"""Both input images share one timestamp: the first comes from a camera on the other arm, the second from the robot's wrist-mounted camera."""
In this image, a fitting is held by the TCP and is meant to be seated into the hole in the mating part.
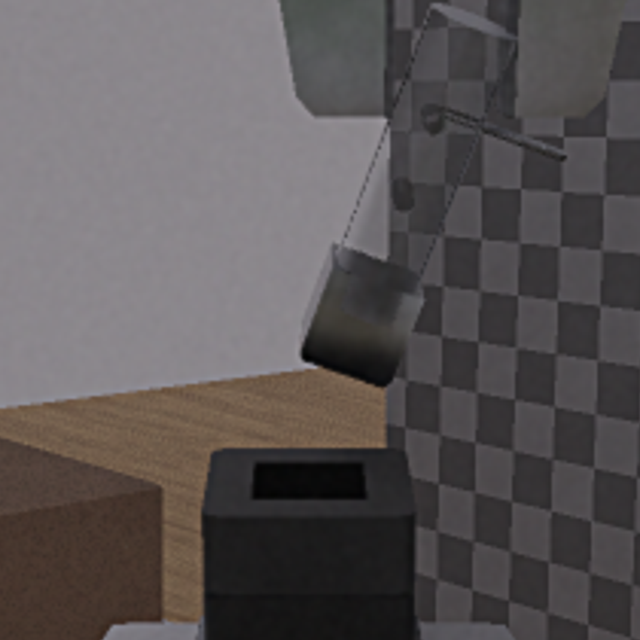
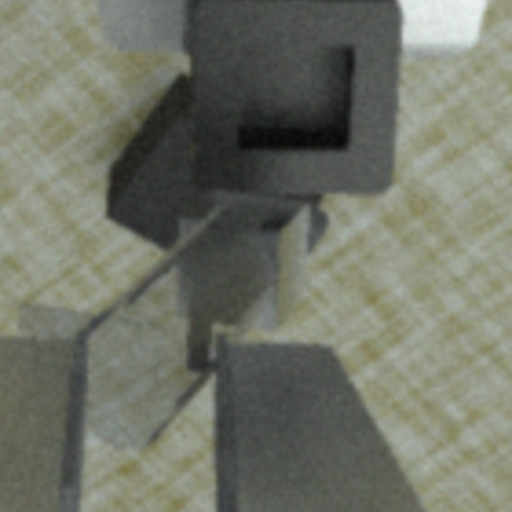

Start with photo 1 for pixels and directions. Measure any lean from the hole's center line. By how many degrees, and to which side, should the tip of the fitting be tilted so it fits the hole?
19.9° to the right
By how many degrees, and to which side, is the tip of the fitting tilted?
19.9° to the left
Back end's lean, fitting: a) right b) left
a
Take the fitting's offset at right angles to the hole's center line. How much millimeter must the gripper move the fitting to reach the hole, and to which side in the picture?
2.6 mm to the left
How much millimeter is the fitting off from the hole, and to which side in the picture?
2.6 mm to the right
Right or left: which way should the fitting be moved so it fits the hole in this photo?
left
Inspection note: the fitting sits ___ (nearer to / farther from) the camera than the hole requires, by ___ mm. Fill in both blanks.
Farther from, 9.2 mm
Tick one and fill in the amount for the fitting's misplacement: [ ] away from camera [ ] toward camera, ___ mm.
Away from camera, 9.2 mm
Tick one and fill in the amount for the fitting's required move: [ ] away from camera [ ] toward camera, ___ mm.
Toward camera, 9.2 mm
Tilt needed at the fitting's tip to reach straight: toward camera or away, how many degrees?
Toward, 3.8°
